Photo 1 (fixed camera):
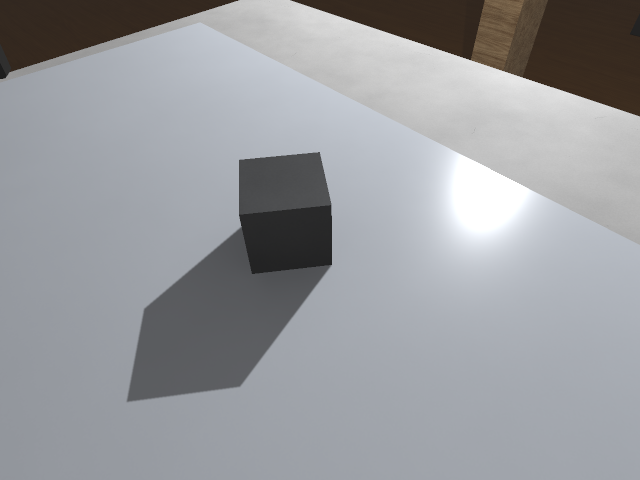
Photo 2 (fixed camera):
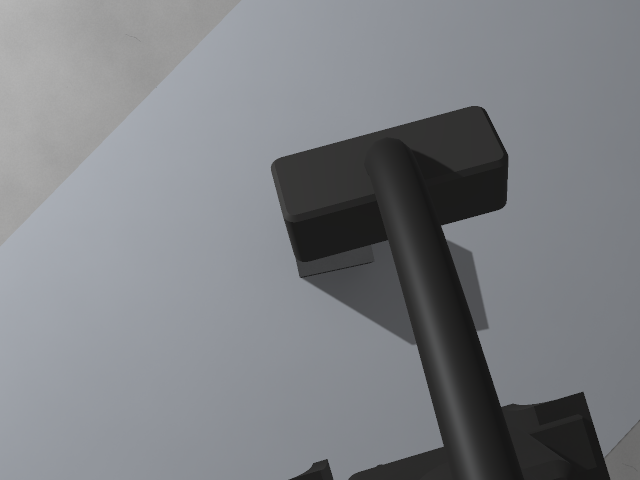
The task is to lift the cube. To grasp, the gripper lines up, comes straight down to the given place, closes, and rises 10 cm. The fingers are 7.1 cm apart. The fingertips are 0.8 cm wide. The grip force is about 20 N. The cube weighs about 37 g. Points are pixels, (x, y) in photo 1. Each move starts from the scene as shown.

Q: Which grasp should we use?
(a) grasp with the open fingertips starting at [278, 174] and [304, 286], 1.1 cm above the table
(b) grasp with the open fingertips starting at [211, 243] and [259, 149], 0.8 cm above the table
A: (a)

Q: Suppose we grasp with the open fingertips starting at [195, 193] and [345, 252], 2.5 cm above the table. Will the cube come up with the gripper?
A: No.

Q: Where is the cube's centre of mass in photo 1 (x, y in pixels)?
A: [285, 212]

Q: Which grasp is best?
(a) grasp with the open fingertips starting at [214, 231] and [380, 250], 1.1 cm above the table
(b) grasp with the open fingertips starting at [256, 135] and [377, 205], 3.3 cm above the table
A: (a)

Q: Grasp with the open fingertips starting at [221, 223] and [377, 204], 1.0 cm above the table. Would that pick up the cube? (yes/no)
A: yes

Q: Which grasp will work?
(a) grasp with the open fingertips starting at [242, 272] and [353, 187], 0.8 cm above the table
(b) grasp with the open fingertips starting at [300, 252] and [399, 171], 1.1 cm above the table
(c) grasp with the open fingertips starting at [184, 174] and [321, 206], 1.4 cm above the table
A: (a)

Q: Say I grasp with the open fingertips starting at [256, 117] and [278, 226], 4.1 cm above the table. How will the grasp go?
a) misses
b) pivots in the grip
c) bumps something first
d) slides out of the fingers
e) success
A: a

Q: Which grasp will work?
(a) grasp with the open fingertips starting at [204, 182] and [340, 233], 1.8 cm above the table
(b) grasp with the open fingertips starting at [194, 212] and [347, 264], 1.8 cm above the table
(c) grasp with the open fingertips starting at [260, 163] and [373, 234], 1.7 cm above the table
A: (a)

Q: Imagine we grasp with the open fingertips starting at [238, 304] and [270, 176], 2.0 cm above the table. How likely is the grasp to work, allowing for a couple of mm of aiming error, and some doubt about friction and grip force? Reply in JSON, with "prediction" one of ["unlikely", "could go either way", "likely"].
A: {"prediction": "likely"}
